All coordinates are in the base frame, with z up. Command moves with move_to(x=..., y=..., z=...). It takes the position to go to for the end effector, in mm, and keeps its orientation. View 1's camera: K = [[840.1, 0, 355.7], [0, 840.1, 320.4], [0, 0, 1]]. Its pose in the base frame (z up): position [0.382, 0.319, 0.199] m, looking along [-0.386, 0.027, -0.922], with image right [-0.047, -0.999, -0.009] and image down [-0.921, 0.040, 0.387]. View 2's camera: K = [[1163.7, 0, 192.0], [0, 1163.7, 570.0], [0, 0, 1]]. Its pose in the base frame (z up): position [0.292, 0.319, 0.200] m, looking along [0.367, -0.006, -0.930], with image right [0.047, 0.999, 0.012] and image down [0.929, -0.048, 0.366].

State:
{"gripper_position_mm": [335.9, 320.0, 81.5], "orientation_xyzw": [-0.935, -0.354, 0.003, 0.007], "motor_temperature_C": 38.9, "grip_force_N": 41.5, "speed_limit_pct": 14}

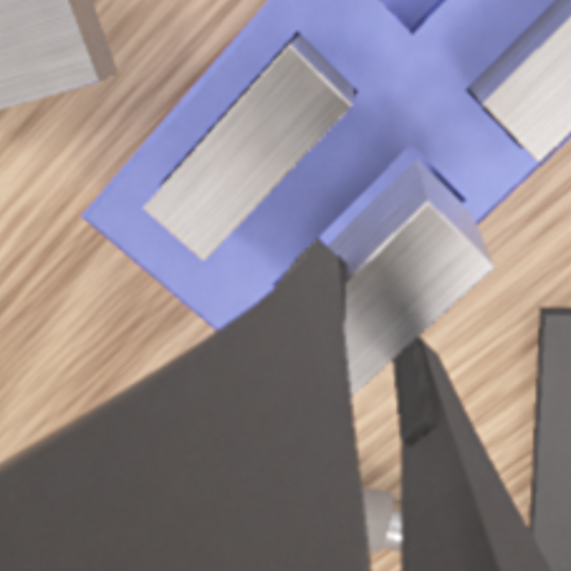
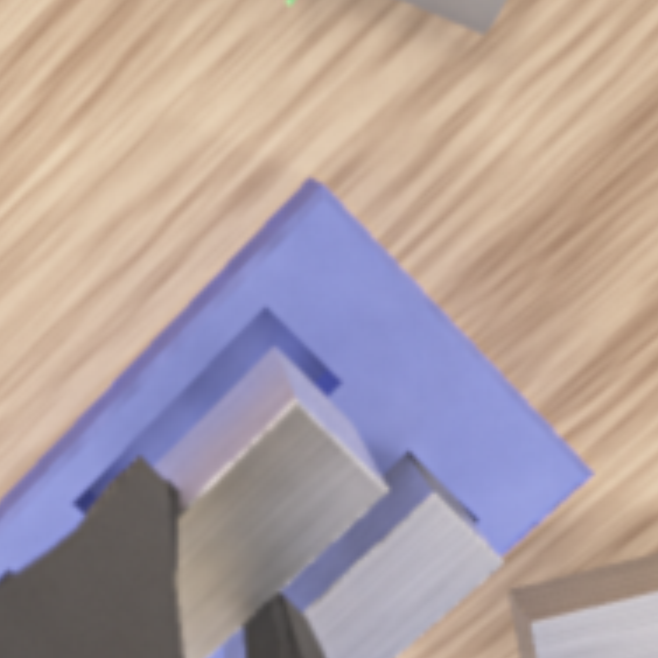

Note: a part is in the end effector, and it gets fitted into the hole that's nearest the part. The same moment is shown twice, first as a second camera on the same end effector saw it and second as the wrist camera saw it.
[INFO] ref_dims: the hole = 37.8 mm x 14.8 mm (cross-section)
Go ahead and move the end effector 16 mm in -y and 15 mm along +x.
move_to(x=350.9, y=304.0, z=81.5)
